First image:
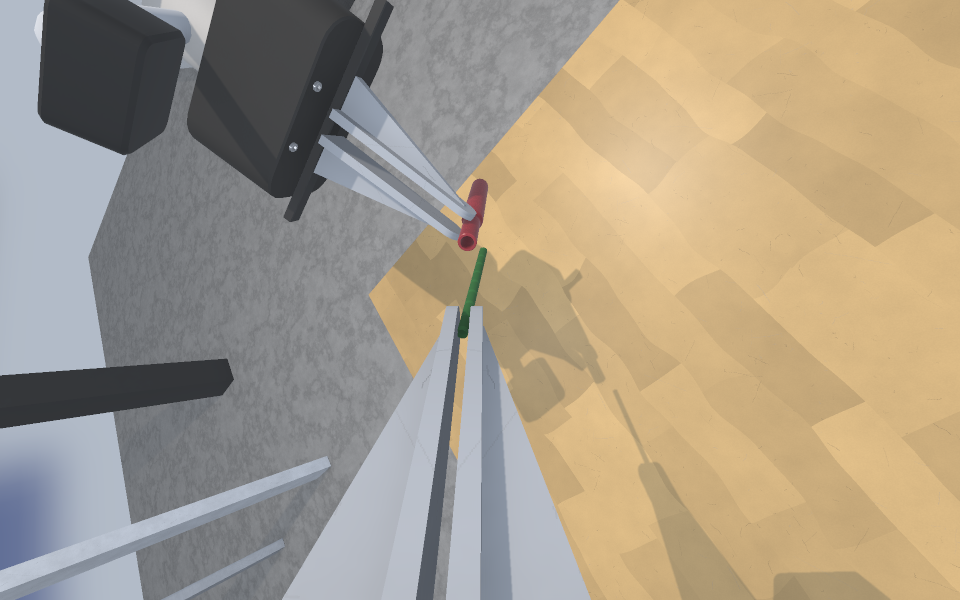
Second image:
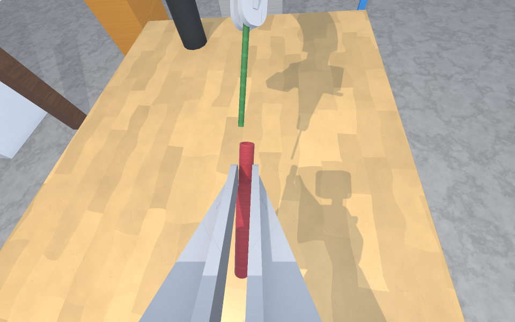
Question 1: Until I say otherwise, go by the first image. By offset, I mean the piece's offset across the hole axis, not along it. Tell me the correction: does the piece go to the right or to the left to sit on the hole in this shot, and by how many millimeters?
To the left, 9.2 millimeters

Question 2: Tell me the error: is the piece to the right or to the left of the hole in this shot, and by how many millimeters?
To the right, 9.2 millimeters

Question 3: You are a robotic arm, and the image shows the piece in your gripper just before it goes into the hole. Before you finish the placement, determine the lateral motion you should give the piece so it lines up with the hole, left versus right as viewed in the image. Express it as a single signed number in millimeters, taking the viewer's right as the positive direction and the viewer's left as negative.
-9.2 mm

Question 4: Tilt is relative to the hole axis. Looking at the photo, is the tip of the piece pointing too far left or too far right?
It's pointing too far right.
